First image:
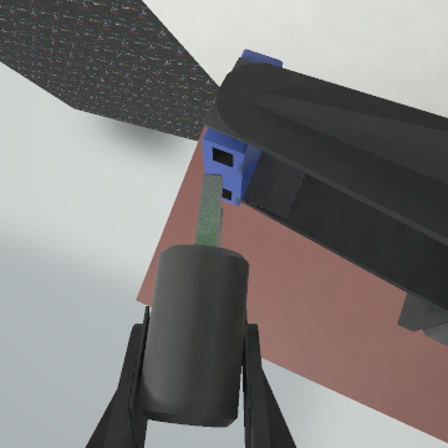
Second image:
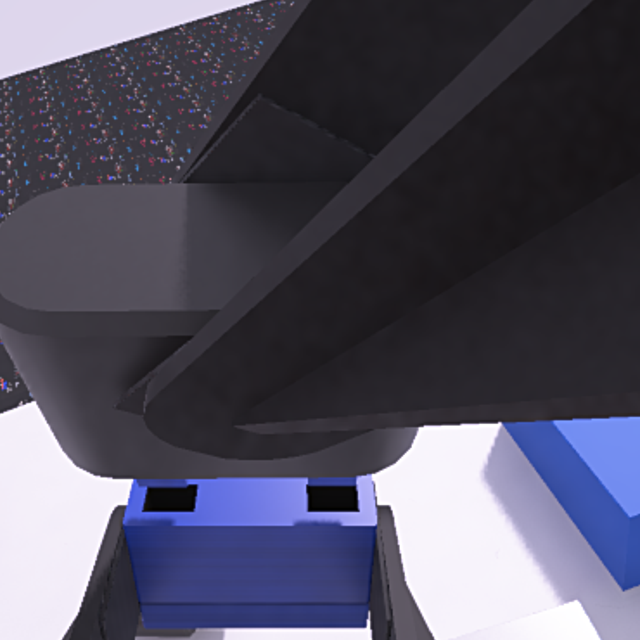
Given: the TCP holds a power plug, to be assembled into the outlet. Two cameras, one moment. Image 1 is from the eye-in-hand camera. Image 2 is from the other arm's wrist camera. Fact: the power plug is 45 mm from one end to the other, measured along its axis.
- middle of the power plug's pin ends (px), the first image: [214, 195]
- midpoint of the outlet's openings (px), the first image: [222, 176]
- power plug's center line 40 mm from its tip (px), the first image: [193, 387]
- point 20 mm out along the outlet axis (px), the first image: [188, 256]
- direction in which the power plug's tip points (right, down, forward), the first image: [0.10, -0.91, 0.40]
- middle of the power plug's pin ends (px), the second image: [248, 473]
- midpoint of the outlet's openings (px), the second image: [251, 497]
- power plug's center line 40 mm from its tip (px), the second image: [220, 281]
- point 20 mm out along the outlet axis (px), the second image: [246, 387]
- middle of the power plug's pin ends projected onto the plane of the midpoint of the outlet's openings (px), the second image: [249, 497]
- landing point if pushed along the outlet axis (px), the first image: [222, 177]
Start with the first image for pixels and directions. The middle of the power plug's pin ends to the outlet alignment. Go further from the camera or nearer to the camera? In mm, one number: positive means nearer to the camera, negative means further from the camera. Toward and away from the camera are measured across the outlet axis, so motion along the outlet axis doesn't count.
0.3
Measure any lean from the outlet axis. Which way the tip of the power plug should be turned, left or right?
It should be turned to the right.
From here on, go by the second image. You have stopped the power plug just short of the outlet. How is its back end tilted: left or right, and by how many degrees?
Left, 2°
